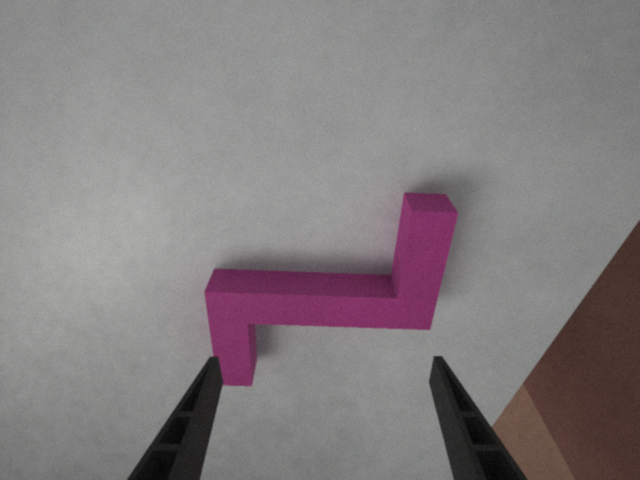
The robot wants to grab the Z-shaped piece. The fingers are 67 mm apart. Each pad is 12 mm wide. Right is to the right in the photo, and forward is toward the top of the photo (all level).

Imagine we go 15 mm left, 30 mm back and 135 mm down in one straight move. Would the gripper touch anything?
No.
